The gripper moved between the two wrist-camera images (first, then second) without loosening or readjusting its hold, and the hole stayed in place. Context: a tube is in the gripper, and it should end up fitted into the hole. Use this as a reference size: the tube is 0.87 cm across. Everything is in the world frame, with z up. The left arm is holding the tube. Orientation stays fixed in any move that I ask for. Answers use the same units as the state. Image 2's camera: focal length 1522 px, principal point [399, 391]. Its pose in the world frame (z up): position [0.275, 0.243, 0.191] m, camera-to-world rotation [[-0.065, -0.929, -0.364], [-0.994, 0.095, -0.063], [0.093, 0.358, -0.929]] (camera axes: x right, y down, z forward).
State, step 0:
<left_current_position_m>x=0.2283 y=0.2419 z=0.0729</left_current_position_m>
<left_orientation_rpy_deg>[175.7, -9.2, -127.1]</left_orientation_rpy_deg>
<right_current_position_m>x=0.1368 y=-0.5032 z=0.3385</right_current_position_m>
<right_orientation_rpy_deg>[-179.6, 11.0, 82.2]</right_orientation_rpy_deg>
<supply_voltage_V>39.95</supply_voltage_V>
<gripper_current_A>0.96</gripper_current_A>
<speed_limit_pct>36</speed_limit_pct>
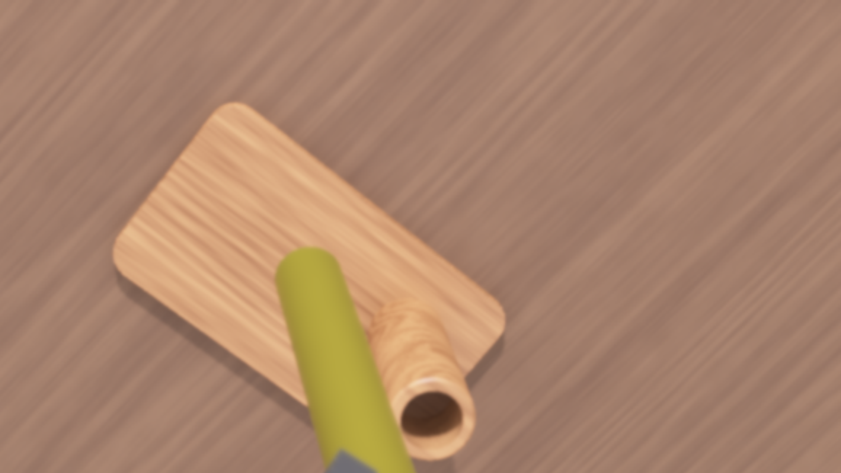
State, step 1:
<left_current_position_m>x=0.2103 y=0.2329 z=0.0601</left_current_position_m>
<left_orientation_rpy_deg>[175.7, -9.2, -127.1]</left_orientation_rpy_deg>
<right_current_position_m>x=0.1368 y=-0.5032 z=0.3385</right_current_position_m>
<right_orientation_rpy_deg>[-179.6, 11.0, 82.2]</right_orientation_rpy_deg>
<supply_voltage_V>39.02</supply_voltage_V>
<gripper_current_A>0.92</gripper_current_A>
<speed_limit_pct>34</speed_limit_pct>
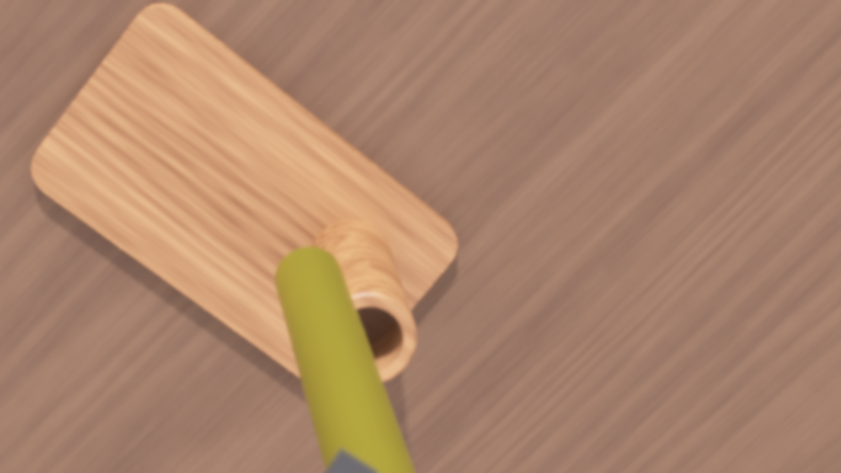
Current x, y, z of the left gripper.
x=0.2103 y=0.2329 z=0.0601

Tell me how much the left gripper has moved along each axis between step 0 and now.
x=-0.0180 y=-0.0090 z=-0.0128
